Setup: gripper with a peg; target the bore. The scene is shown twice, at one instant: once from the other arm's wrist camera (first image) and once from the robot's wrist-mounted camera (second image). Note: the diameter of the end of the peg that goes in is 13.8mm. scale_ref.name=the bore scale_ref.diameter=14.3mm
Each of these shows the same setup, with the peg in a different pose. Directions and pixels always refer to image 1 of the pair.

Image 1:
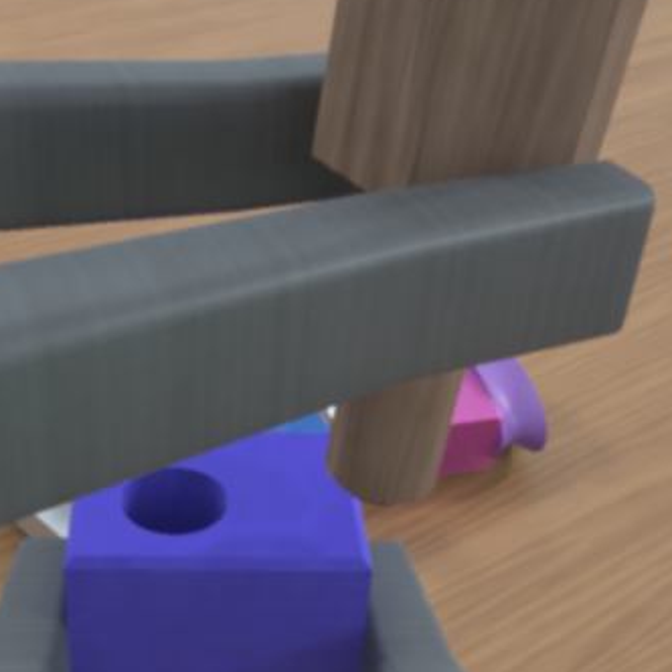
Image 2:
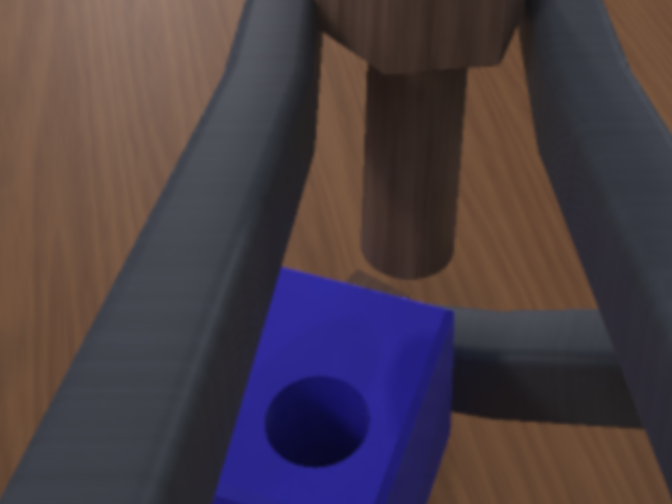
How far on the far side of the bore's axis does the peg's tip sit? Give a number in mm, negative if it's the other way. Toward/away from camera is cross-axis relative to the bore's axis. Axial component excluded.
-1.9
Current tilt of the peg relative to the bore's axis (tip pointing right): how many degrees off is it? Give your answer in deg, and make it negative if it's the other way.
-5
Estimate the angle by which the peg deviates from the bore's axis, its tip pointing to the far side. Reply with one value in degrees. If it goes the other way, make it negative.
0
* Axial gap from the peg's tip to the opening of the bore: 7.0 mm

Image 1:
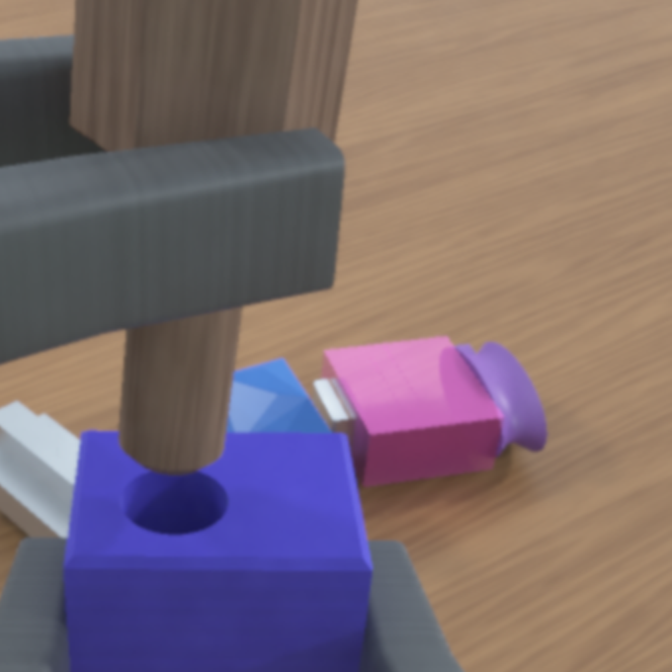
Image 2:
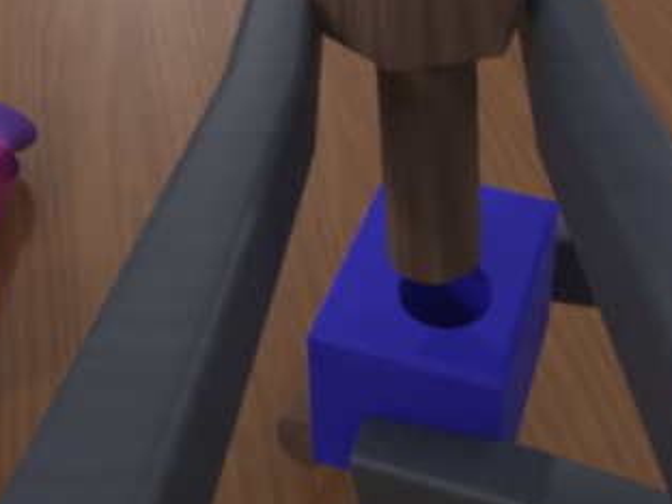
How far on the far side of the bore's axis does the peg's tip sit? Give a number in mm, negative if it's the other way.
1.6
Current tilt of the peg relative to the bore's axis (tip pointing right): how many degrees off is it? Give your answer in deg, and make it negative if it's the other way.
-5
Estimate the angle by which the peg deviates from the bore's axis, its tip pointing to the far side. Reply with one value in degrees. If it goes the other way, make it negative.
-4
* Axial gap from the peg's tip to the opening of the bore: 6.2 mm

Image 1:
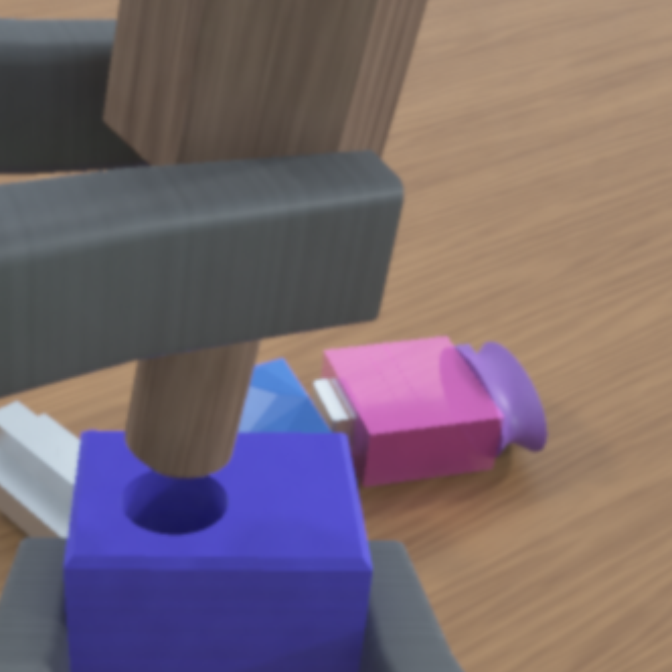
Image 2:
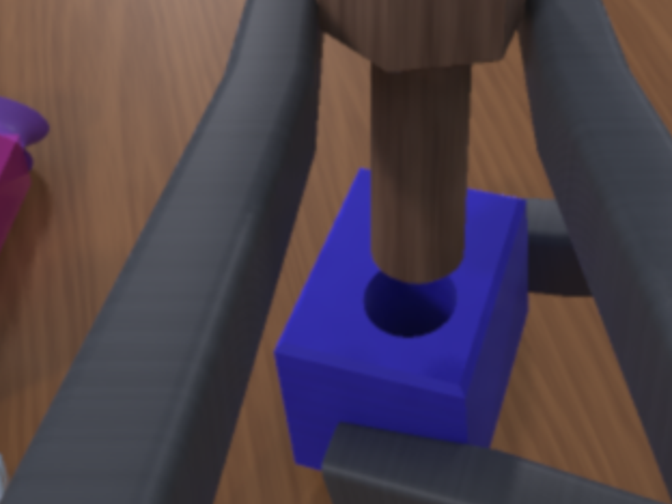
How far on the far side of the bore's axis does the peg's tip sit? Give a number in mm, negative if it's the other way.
-1.6
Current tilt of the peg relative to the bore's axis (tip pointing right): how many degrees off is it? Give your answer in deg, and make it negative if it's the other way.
-9
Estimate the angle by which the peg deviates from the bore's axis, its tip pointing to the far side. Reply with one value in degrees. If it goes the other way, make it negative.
2
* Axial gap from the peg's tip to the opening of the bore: 8.7 mm

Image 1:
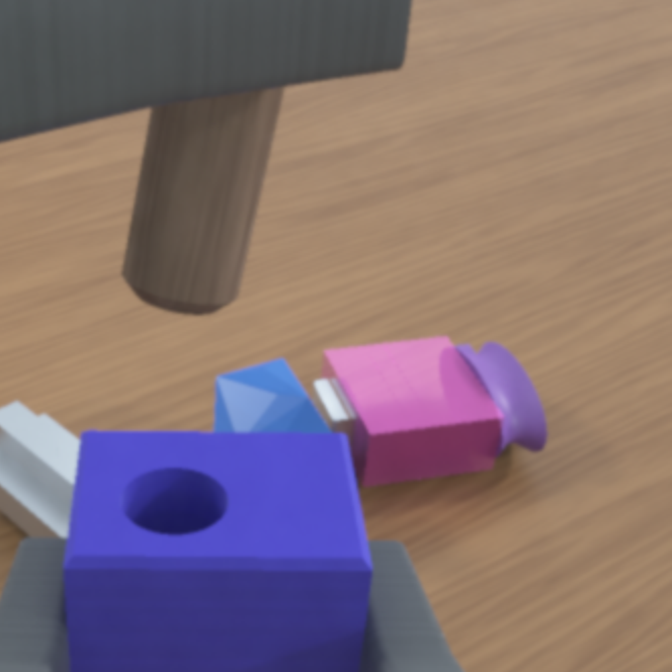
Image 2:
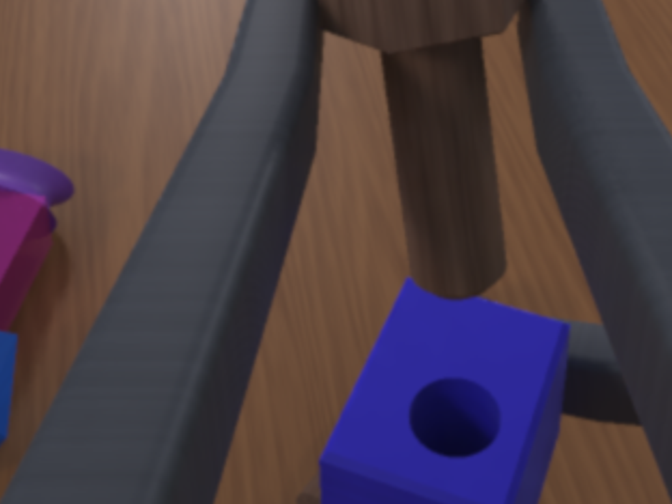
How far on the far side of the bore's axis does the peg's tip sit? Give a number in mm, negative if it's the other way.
0.0
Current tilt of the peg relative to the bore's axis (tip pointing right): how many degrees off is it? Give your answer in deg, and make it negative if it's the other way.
-11
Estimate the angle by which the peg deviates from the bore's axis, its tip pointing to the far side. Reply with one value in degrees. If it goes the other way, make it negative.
-12
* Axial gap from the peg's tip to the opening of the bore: 29.7 mm

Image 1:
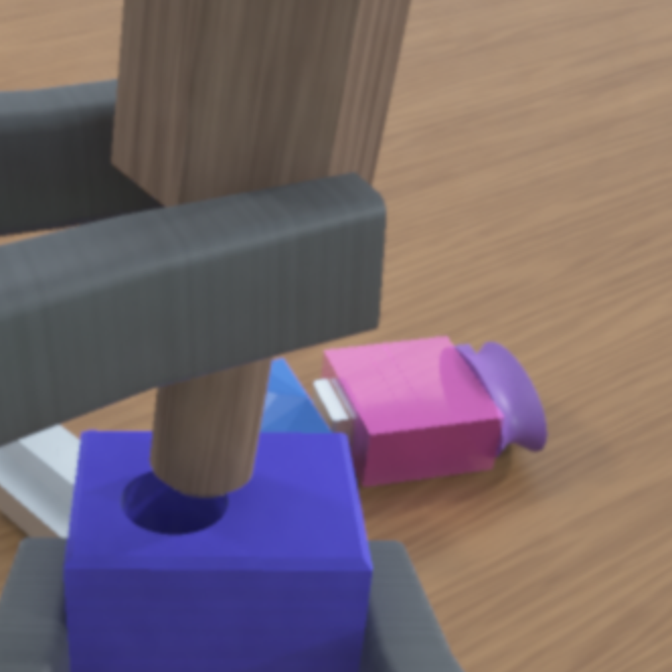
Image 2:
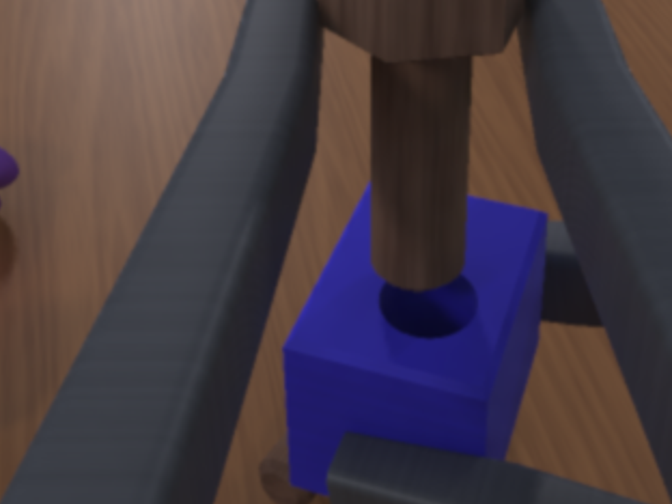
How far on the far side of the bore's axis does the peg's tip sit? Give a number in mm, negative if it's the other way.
2.7
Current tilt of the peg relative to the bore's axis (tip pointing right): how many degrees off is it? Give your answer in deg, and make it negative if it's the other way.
-6
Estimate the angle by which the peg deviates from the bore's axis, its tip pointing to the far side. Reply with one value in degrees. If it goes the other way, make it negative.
-1
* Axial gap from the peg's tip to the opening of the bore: 2.1 mm

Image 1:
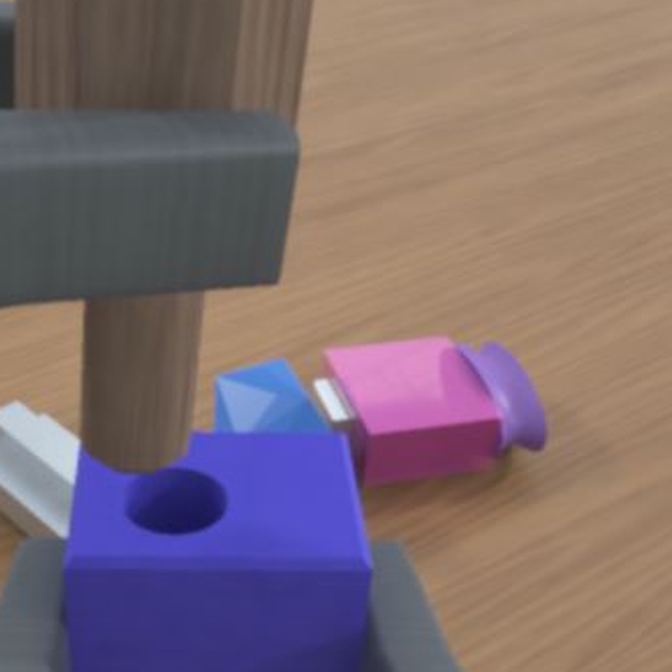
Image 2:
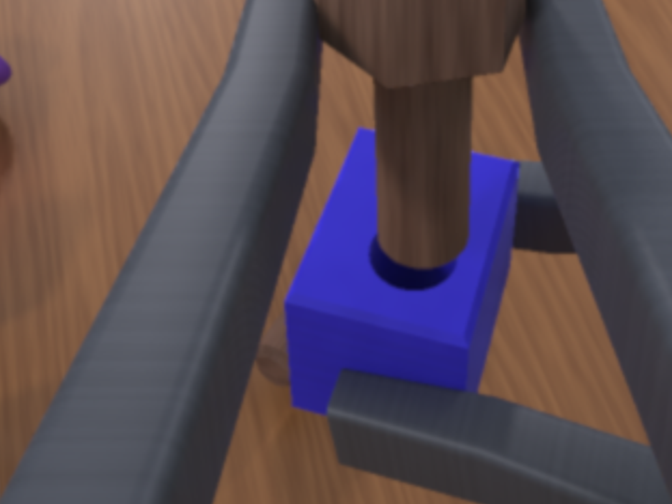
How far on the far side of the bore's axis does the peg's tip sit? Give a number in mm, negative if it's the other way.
-2.7
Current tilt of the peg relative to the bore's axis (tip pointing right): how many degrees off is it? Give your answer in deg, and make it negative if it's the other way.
-4
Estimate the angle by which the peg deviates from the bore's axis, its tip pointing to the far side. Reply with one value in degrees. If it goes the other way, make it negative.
-2
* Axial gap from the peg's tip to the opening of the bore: 9.8 mm
